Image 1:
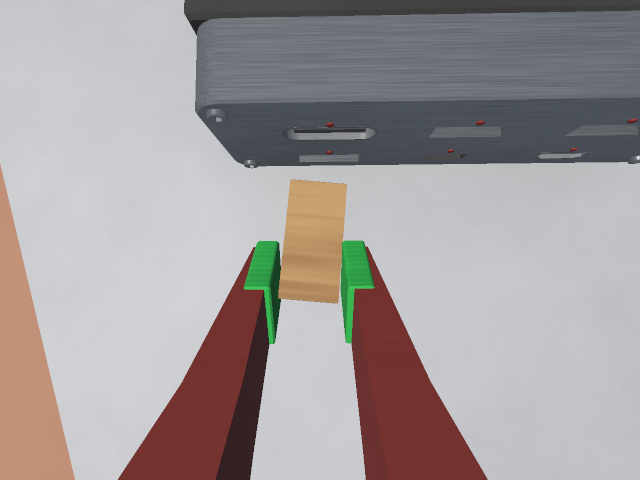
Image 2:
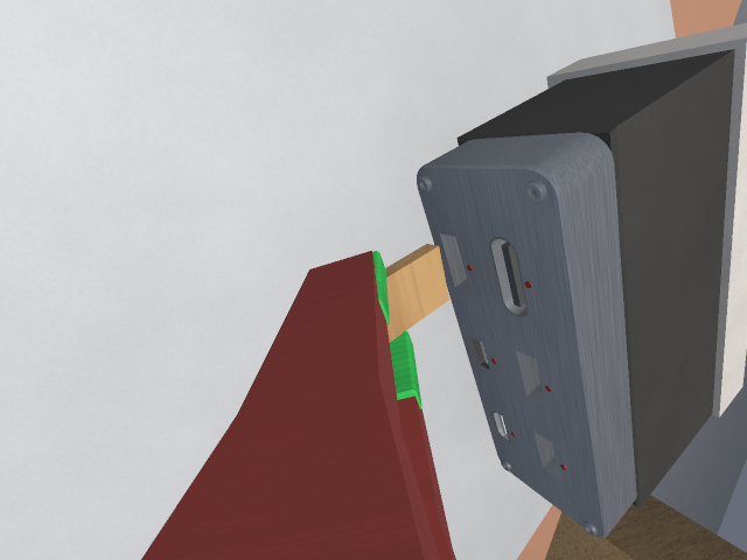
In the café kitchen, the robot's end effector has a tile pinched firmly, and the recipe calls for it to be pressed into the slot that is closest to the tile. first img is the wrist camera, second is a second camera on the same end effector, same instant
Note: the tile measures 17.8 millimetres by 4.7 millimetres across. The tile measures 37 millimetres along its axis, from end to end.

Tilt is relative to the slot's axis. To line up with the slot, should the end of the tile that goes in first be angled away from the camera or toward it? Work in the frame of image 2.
toward

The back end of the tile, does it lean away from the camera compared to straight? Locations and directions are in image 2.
No

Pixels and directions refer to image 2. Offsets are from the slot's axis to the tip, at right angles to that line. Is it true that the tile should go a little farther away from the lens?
Yes

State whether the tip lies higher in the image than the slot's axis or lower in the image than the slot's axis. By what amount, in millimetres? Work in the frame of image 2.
0.7 mm higher

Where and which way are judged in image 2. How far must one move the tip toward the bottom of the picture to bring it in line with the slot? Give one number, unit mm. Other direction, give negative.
0.7
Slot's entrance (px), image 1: (329, 158)
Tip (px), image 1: (318, 183)
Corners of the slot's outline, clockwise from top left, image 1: (297, 155), (360, 154), (358, 161), (299, 162)
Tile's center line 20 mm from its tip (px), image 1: (313, 245)
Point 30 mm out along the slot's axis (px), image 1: (330, 249)
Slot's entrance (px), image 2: (455, 263)
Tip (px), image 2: (438, 271)
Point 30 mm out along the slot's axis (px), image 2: (381, 314)
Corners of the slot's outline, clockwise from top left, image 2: (439, 233), (455, 236), (470, 292), (455, 287)
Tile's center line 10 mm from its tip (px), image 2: (414, 287)
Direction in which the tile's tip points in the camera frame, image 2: [0.75, -0.45, 0.48]
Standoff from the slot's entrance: 9.5 mm
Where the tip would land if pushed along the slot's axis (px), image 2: (461, 256)
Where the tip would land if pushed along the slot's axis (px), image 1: (318, 154)

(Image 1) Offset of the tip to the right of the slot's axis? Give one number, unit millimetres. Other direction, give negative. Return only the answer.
-3.4

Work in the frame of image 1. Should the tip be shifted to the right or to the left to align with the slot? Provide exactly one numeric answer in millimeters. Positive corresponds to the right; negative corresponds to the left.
3.4

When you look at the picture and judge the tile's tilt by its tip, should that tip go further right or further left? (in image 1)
The tip should go further left.

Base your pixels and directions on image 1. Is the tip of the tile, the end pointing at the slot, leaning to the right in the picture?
Yes
